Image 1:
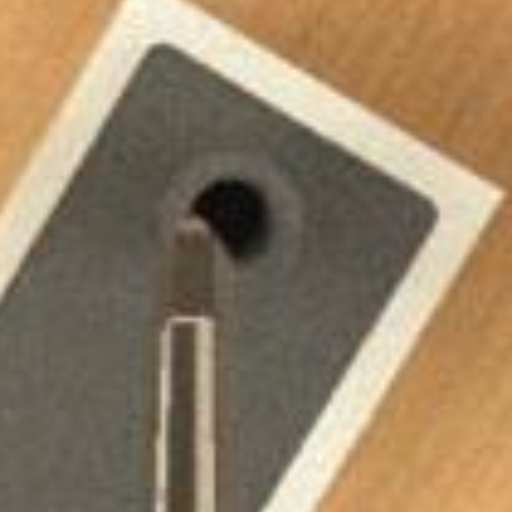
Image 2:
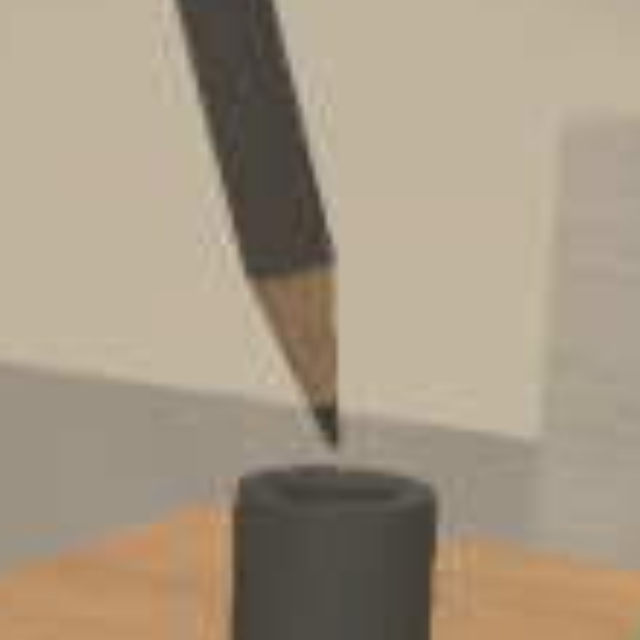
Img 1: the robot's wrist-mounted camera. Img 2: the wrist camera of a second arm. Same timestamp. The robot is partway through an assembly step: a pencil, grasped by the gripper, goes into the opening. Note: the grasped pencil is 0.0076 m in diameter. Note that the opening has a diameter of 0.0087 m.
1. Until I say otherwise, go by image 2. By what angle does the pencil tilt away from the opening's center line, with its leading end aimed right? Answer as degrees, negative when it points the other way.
16
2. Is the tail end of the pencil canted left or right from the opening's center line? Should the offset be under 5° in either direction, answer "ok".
Left
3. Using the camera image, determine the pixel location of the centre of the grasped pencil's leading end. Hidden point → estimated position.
[334, 446]
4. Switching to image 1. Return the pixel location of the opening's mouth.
[229, 220]
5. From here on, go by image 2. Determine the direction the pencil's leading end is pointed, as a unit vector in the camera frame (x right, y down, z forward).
[0.21, 0.91, 0.35]
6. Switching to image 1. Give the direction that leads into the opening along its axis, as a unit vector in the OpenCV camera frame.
[0.00, -0.06, 1.00]
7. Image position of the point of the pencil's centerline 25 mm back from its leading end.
[193, 305]
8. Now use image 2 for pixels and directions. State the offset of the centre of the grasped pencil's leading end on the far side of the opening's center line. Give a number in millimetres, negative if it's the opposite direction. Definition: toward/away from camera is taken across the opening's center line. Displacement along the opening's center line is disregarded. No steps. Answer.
3.6
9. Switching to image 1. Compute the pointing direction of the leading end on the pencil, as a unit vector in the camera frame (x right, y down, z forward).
[0.00, -0.34, 0.94]
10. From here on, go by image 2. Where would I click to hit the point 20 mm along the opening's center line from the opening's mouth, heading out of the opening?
[348, 213]
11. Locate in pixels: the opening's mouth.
[336, 486]
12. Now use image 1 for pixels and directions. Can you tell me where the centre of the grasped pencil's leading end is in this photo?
[194, 219]
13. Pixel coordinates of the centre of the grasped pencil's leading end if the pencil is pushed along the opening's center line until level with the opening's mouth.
[194, 218]
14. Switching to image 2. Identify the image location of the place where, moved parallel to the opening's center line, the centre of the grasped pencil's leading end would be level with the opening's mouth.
[333, 476]
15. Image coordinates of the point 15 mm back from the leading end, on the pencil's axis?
[286, 251]
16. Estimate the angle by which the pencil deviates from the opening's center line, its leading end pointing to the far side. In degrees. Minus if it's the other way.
3
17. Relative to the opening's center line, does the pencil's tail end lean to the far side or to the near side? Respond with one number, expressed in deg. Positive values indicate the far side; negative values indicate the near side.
-3
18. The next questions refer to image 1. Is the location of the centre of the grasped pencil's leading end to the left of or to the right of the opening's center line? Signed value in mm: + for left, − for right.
3.7
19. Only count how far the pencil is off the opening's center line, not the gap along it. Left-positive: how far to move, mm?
-3.7 mm
